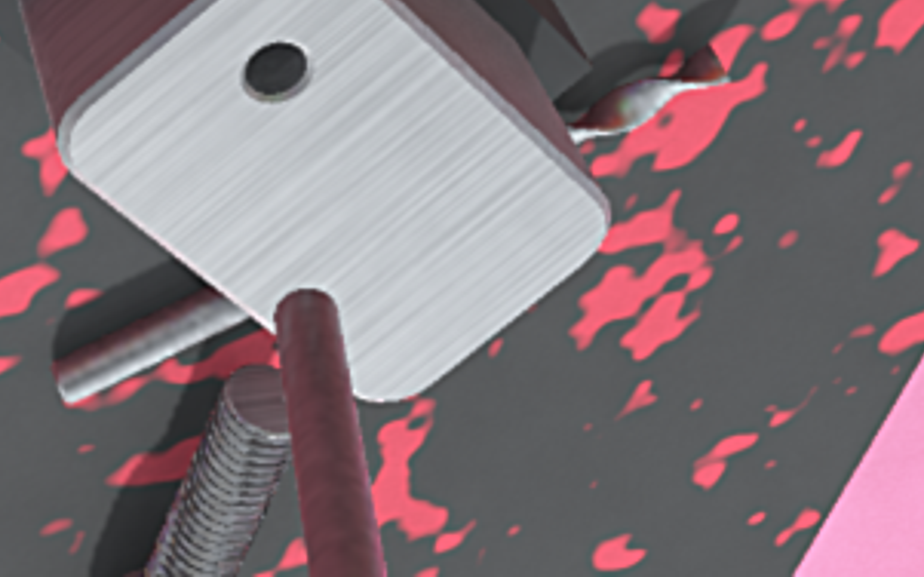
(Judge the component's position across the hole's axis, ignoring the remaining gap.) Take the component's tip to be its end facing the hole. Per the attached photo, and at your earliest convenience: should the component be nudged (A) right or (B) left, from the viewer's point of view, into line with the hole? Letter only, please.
A
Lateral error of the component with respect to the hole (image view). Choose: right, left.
Left
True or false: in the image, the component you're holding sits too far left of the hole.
True
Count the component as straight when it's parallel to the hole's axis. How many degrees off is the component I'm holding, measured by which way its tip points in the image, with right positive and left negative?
7°
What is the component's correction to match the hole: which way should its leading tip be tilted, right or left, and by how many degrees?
Left, 7 degrees
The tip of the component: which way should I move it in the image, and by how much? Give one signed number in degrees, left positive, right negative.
7°
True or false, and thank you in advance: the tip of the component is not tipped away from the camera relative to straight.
False
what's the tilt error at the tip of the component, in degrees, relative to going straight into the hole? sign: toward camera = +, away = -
-11°
